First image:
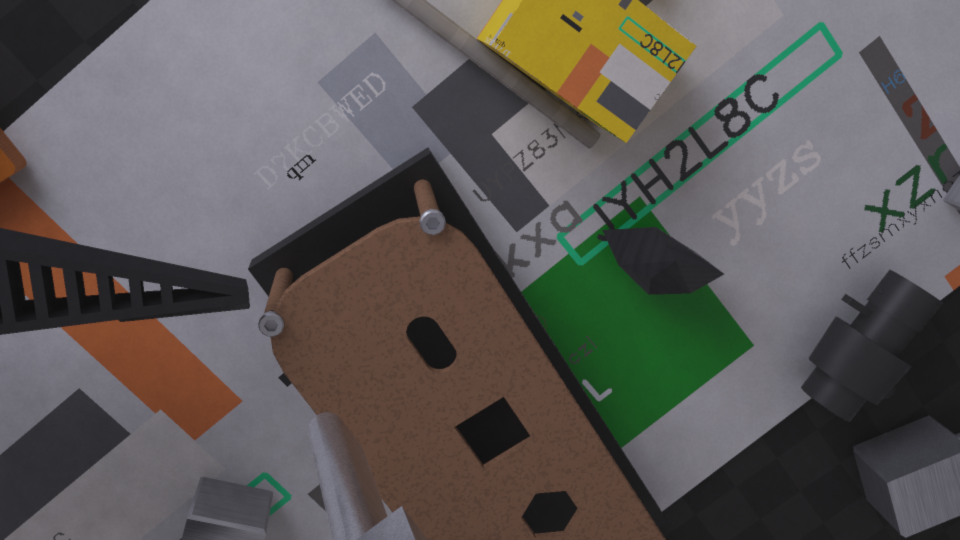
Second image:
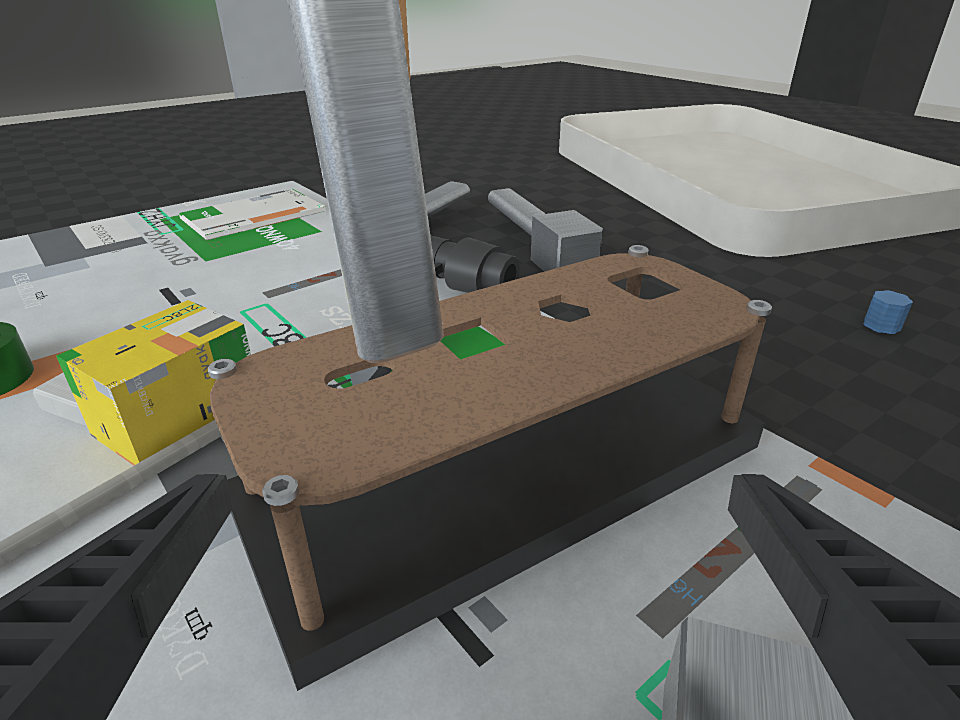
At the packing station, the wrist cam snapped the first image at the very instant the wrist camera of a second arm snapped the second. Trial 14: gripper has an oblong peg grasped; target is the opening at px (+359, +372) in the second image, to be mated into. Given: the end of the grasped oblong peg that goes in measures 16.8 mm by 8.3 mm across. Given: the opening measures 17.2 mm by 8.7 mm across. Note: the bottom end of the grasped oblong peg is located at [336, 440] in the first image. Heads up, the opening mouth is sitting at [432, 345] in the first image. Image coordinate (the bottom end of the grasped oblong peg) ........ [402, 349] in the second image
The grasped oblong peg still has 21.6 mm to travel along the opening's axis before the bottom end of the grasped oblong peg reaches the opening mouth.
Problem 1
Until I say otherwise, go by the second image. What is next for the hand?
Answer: Tilt the oblong peg's tail end 4 degrees to the right and 9 degrees nearer to the camera, pivoting on its tip. Move the oblong peg 9.3 mm to the left and 26.9 mm further from the camera. Then push it straight in.
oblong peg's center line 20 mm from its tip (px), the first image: [346, 475]
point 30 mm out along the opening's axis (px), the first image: [441, 395]
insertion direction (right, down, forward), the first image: [-0.12, -0.30, 0.95]
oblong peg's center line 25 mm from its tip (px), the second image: [380, 215]
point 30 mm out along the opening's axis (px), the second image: [344, 255]
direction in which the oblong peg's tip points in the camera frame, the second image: [0.10, 0.91, 0.41]
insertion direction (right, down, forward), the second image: [0.00, 0.84, 0.54]
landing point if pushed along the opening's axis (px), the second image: [410, 438]
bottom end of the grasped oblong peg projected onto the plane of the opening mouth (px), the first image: [338, 400]

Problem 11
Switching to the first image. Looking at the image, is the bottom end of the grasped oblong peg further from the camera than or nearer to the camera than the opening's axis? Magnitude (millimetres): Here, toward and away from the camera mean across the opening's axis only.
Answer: 13.8 mm further

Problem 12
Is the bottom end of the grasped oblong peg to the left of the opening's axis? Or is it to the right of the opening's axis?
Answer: left

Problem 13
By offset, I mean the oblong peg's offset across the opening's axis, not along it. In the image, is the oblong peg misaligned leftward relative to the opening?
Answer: Yes
